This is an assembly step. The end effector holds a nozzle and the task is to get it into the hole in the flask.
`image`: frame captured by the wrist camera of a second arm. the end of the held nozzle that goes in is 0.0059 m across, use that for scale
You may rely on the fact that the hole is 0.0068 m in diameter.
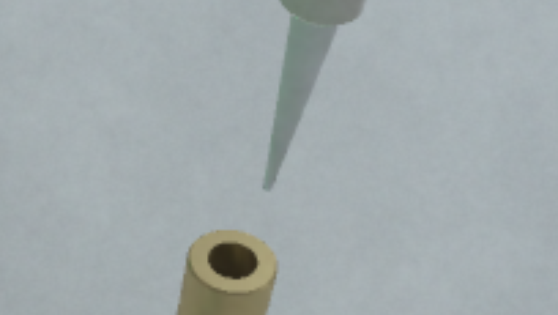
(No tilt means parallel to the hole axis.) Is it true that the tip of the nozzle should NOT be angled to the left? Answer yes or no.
yes
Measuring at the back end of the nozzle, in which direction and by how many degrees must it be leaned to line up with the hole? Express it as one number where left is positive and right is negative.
+2°
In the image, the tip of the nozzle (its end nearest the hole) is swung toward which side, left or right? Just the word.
left
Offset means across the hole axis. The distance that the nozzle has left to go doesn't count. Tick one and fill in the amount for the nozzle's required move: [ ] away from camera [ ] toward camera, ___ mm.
Toward camera, 0.9 mm
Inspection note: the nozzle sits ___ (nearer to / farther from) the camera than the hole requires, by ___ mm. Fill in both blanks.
Farther from, 0.9 mm
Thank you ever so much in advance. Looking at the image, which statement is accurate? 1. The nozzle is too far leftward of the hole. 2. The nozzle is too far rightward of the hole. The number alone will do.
2
